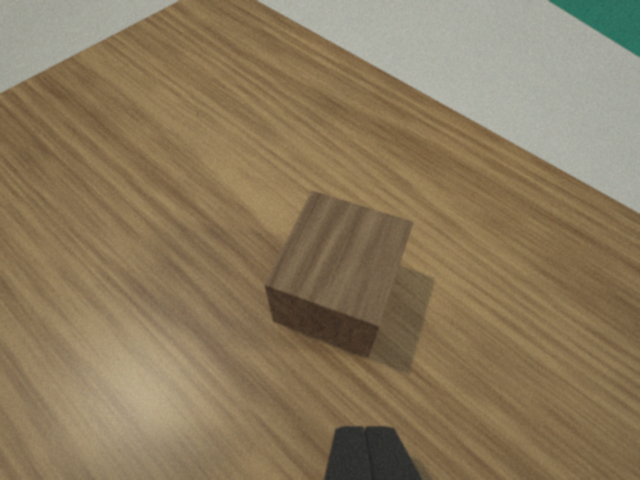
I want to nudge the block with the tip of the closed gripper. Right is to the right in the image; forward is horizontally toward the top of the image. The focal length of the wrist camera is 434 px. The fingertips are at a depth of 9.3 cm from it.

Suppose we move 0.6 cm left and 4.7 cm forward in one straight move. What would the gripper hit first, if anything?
The block
